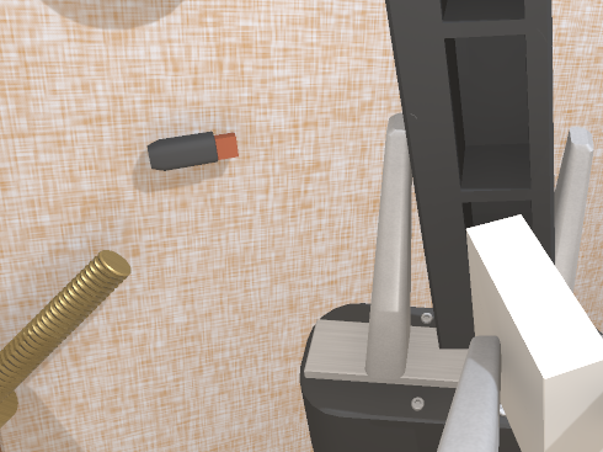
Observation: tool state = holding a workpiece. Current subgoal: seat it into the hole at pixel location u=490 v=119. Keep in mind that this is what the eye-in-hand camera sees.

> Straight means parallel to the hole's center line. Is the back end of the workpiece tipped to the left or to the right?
right
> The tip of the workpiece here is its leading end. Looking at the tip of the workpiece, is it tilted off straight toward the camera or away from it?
Away
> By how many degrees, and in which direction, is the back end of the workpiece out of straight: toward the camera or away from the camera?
2.3°, toward the camera
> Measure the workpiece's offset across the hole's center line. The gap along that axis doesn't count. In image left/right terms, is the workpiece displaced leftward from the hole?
No
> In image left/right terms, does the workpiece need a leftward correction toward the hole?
Yes
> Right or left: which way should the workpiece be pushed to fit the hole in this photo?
It should be pushed to the left.
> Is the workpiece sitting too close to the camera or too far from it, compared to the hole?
Too far
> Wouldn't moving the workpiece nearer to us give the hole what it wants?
Yes
